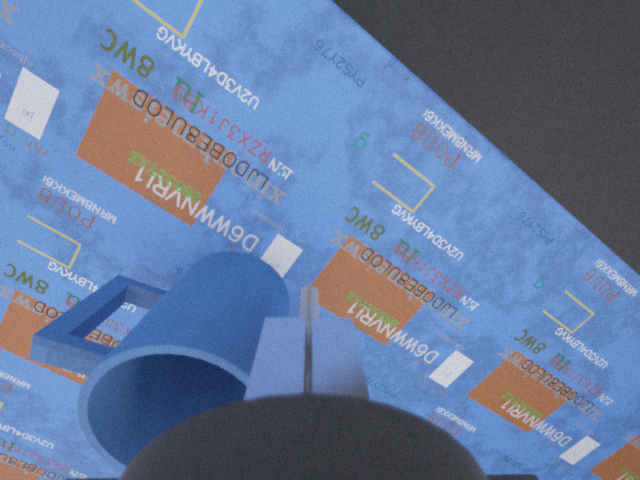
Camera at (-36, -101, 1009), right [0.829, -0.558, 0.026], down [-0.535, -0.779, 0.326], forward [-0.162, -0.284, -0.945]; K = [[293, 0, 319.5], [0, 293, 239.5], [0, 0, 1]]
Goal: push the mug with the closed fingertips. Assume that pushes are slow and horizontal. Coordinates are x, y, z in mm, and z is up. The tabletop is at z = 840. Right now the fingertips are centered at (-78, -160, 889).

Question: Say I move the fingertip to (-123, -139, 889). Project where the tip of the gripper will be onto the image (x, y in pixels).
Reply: (203, 317)

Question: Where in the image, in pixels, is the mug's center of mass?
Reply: (205, 335)

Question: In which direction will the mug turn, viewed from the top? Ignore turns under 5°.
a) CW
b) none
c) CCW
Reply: c

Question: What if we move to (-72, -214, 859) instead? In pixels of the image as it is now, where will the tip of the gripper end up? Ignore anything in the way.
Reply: (366, 335)

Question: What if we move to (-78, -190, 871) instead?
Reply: (339, 323)

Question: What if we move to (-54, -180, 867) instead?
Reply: (365, 284)

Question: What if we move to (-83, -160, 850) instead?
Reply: (302, 272)

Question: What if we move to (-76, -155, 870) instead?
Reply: (306, 275)

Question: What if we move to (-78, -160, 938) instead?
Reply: (307, 386)
